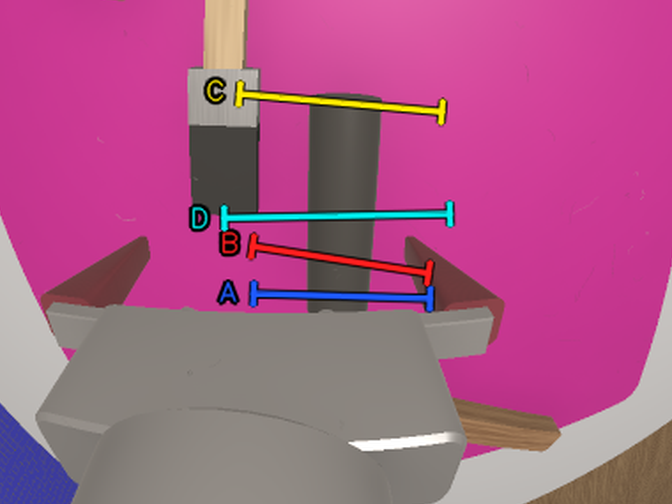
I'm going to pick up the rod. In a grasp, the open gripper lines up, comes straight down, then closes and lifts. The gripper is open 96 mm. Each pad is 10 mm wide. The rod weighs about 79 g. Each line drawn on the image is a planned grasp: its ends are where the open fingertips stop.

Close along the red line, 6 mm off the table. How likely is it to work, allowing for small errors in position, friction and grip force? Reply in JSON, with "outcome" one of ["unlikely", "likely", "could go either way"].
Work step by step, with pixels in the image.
Open fingertips: (252, 246) and (428, 273)
Way in: clear.
The fingers overlap it by 26 mm from their tips.
Width at the pads: 34 mm
Once gripped, the pads press on it about 10° from head-on.
Weight: about 79 g
Center of mass: (341, 212), 32 mm horizontally from the middle of where it's gripped
The pads can hold that.
Answer: {"outcome": "likely"}
